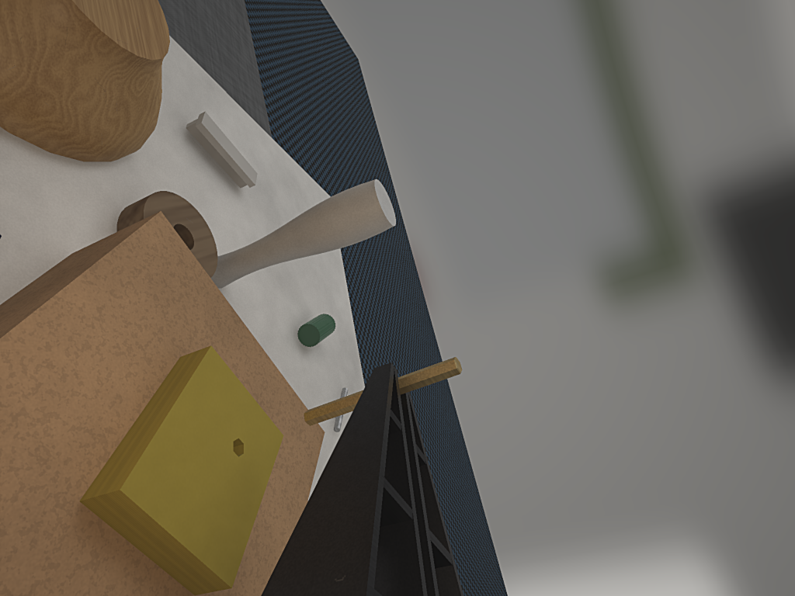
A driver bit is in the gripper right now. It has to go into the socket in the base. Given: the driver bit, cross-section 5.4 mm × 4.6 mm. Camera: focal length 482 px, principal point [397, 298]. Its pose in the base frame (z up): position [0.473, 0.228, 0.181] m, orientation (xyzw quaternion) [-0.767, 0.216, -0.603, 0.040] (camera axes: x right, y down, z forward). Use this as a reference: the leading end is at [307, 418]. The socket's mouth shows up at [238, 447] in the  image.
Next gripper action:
Tilt the driver bit's back end 2 degrees toward the bottom of the picture and 5 degrees further from the camera, pivoting on its leading end. Turn it 7 degrees clockwise, as seen from its back end. Move the driver bit 2.7 mm toward the bottom of the picture and 7.9 mm nearer to the camera. Then guide it straight in.

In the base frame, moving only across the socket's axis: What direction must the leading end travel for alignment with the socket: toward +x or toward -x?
-x

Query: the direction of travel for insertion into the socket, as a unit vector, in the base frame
[0.00, 0.00, -1.00]

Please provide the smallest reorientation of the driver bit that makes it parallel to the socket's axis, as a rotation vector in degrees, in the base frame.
[4, 3, 0]

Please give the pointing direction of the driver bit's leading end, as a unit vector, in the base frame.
[0.06, -0.07, -1.00]

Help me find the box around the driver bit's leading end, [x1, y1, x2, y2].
[303, 410, 312, 425]

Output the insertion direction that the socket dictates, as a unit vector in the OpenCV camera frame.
[-0.91, 0.32, 0.27]

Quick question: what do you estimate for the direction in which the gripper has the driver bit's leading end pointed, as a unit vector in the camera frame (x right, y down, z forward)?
[-0.87, 0.37, 0.34]

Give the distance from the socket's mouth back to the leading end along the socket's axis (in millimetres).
22.8 mm

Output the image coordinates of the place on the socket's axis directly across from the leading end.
[297, 430]

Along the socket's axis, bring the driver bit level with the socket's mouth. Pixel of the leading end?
[251, 435]
